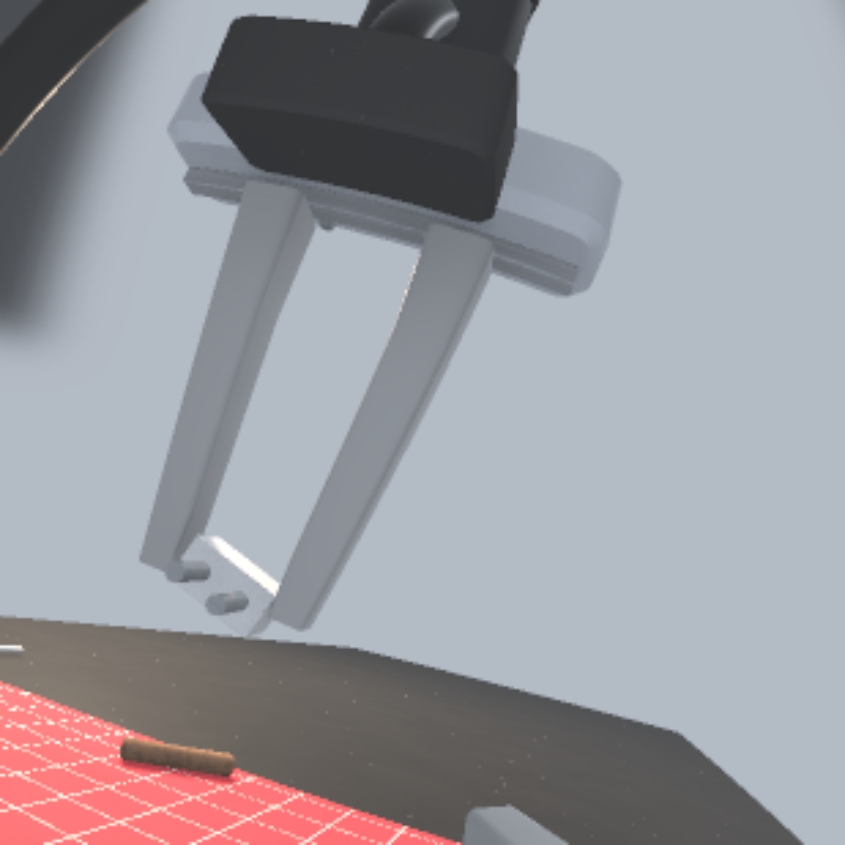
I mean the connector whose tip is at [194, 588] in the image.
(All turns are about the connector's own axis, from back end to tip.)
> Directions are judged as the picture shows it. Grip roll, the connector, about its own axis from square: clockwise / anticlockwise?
Clockwise
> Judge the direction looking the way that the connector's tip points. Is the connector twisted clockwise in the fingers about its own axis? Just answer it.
No
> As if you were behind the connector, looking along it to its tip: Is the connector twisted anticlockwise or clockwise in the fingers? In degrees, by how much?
Anticlockwise, 15 degrees
